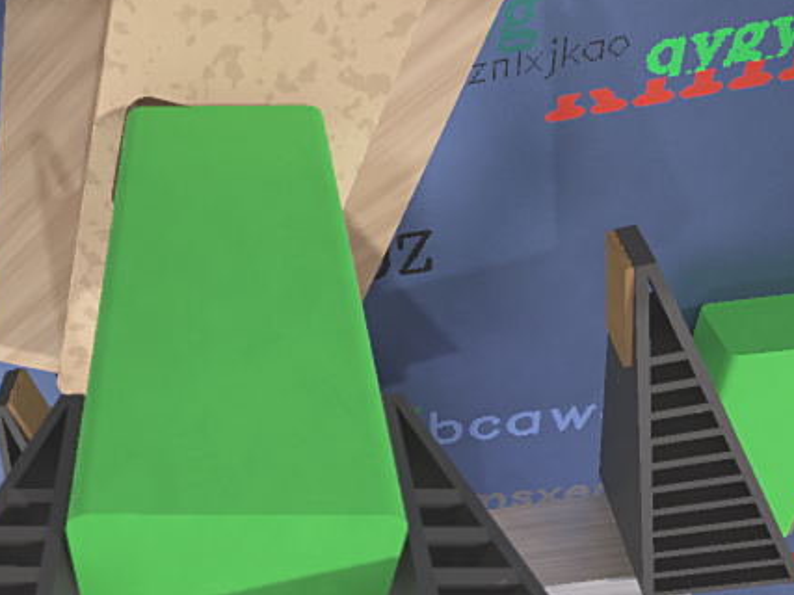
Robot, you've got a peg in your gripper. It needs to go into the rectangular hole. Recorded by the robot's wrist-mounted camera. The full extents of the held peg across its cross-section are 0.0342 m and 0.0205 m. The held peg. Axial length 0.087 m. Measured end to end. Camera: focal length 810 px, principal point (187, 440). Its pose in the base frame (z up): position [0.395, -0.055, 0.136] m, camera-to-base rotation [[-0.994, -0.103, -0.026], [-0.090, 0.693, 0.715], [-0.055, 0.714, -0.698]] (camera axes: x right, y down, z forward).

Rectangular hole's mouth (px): (217, 179)
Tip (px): (223, 161)
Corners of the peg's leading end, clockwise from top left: (124, 107), (324, 104), (313, 211), (133, 212)
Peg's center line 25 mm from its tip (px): (225, 240)
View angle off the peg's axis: 29°
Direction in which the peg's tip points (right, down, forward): [0.02, -0.74, 0.68]
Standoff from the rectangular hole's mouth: 2 mm
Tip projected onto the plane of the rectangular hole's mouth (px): (224, 156)
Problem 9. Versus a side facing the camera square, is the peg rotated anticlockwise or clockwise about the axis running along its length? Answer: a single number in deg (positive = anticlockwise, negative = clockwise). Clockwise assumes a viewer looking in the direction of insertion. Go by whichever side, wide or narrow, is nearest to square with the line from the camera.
-2
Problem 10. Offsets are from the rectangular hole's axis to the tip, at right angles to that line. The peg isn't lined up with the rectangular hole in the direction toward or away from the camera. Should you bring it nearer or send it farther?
Farther
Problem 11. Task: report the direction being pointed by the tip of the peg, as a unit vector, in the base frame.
[0.04, -0.03, -1.00]
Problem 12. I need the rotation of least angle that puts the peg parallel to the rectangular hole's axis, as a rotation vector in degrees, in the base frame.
[2, 2, 0]
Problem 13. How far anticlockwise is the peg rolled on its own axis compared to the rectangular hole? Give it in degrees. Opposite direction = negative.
+14
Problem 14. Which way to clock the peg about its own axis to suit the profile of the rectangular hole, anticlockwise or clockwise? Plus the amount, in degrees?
14° clockwise
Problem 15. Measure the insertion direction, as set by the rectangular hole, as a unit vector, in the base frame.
[0.00, 0.00, -1.00]
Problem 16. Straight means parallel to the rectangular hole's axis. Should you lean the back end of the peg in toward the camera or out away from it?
toward
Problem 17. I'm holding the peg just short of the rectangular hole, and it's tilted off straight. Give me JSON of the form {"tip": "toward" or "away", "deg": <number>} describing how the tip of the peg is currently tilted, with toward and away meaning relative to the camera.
{"tip": "toward", "deg": 2}
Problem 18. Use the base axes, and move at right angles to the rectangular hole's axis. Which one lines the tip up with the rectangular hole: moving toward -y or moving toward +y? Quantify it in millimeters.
4 mm +y
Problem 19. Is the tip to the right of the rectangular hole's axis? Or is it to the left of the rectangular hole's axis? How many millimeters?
1 mm right
